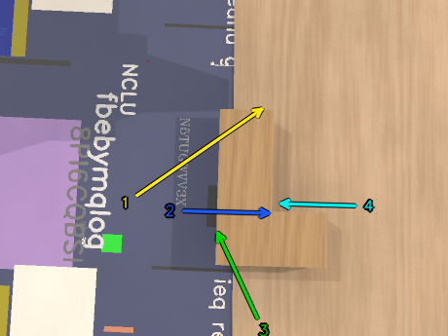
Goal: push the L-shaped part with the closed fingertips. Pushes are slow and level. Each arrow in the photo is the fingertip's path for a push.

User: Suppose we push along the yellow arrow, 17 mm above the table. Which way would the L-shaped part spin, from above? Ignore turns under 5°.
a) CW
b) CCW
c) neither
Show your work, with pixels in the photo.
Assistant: The push goes from (136, 195) to (261, 109).
In the photo, it goes mostly right.
The center of mass is at (258, 202).
The push's line passes above the center of mass.
Pushing right, above the center of mass, turns it clockwise.
Answer: a
